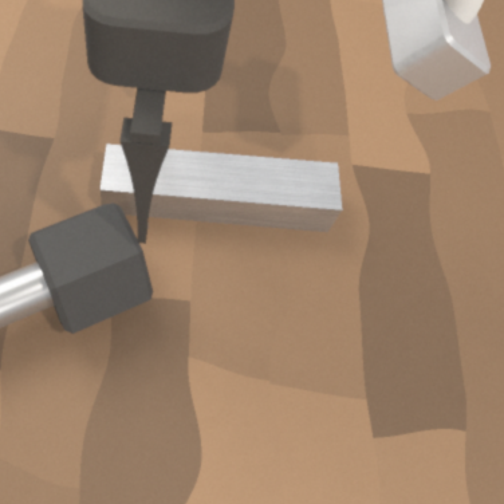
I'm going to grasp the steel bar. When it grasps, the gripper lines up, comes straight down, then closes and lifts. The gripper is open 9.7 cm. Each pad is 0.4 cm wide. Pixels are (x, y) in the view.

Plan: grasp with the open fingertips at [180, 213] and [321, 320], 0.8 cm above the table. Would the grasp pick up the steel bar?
No
